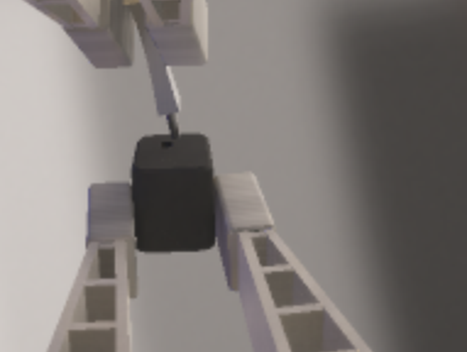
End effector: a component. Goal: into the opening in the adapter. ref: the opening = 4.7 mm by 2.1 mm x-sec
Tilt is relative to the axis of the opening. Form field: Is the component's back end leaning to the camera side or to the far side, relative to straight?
The back end leans 15.5° to the camera side.
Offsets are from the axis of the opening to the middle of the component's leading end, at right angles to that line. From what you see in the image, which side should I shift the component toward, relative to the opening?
The left
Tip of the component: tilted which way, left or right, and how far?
10.5° to the right
